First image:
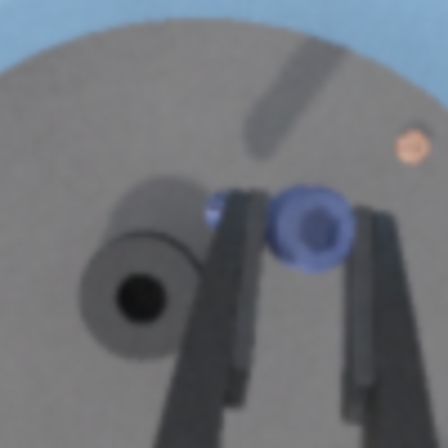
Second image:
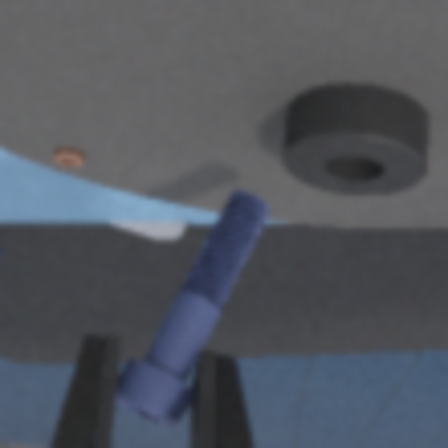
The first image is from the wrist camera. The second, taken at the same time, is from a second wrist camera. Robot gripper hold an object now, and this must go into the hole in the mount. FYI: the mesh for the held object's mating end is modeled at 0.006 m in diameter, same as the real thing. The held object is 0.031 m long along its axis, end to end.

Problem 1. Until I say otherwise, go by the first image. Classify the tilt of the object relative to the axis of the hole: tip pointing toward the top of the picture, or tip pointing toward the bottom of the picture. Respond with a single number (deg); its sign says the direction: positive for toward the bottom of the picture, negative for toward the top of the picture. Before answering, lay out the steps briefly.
Tip at (226, 211)
30 mm back along its center line: (316, 229)
If it were straight, that would be at (223, 226)
The difference has a component of 4.8 px toward the bottom of the picture
At about 9.47 px/mm, that's 4.8 / 9.47 = 0.5 mm
Its back end leans asin(0.5 / 30) = 1° that way, so its tip points toward the top of the picture
Answer: -1
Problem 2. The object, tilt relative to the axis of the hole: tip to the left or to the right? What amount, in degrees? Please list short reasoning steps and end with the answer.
Tip at (226, 211)
30 mm back along its center line: (316, 229)
If it were straight, that would be at (223, 226)
The difference has a component of 93.7 px to the right
At about 9.46 px/mm, that's 93.7 / 9.46 = 9.9 mm
Its back end leans asin(9.9 / 30) = 19° that way, so its tip points to the left
Answer: left, 19°
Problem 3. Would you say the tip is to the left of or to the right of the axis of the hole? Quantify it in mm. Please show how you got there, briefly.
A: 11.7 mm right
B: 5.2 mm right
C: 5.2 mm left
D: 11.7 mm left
Tip at (226, 211), hole at (141, 298)
Gap along the axis ≈ 1.0 mm
Pushed straight in, it lands at (226, 210)
Its miss has a component of 86.3 px to the right
Scale that way ≈ 7.4 px/mm
Offset = 86.3 / 7.4 = 11.7 mm
Answer: A
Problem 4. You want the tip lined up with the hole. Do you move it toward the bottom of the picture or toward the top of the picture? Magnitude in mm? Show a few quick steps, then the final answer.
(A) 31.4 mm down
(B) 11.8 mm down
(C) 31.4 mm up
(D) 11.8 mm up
Tip at (226, 211), hole at (141, 298)
Gap along the axis ≈ 1.0 mm
Pushed straight in, it lands at (226, 210)
Its miss has a component of 87.8 px toward the top of the picture
Scale that way ≈ 7.43 px/mm
Offset = 87.8 / 7.43 = 11.8 mm
Answer: B
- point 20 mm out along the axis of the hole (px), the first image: (126, 322)
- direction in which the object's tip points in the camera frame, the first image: [-0.48, -0.04, 0.88]
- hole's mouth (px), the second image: (354, 169)
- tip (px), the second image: (251, 201)
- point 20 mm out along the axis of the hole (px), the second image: (341, 331)
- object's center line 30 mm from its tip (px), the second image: (145, 407)
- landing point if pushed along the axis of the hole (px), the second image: (252, 194)
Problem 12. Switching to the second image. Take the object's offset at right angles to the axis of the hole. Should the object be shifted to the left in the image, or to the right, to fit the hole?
It should be shifted to the right.
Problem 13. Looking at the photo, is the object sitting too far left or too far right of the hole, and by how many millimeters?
Too far left, 12.3 mm
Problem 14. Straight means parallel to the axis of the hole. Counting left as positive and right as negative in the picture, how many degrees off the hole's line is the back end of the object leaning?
19°
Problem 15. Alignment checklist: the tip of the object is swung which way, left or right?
right
